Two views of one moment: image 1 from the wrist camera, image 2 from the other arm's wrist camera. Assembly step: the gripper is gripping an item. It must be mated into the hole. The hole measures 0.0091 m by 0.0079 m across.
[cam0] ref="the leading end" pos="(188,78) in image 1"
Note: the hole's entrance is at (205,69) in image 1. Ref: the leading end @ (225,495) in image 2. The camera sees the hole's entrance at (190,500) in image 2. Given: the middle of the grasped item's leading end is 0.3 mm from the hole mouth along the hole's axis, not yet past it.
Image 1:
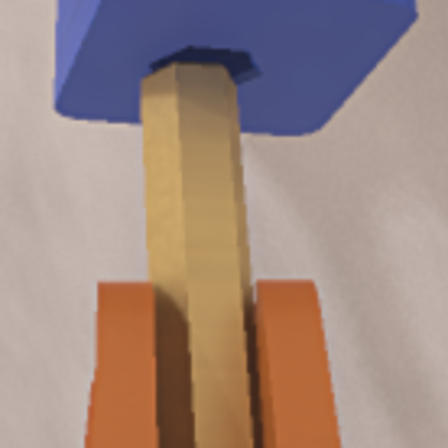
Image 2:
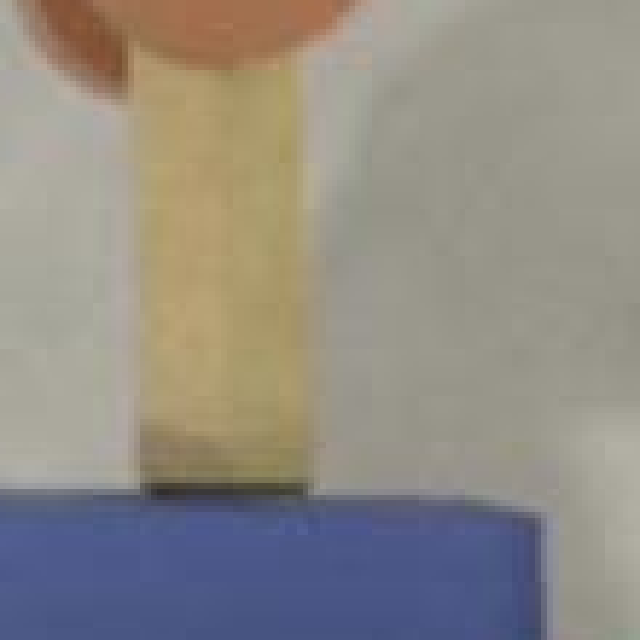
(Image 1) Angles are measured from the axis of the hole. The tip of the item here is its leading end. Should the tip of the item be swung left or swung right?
It should be swung right.

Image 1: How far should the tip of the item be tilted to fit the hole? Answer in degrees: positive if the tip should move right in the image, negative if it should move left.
+2°

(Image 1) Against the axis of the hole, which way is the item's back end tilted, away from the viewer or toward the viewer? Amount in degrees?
Toward, 1°

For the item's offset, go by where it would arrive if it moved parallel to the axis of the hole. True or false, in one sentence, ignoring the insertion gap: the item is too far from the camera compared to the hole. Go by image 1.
True, it is too far from the camera.
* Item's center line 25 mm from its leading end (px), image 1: (206,380)
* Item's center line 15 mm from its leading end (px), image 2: (214,149)
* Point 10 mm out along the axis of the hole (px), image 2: (190,269)
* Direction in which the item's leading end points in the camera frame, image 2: [0.01, 0.96, -0.27]
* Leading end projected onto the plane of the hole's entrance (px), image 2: (225,501)
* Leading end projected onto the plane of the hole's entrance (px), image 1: (188,75)
